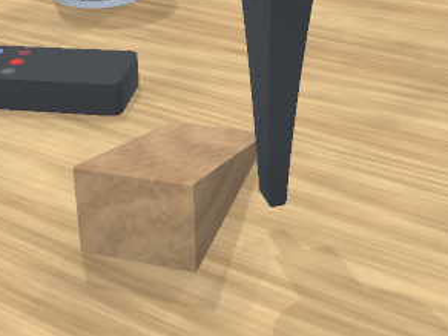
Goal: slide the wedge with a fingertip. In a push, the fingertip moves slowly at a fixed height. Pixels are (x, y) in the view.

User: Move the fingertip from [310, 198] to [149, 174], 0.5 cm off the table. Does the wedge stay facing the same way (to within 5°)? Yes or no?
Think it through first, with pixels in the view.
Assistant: In the view, it goes mostly left.
The center of mass is at [169, 182]. Projected to the push's height, it's at [170, 197].
The push's line passes above the center of mass.
Pushing left, above the center of mass, turns it counterclockwise.
Answer: No
